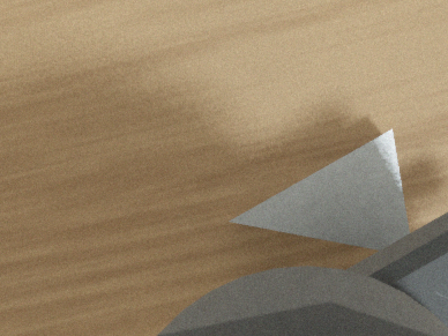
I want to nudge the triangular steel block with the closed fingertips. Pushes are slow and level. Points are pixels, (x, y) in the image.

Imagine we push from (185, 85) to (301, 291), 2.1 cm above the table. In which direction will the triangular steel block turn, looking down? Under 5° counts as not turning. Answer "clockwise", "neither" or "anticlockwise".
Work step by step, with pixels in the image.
In the image, it goes mostly down.
The center of mass is at (342, 201).
The push's line passes left of the center of mass.
Pushing down, left of the center of mass, turns it counterclockwise.
Answer: anticlockwise
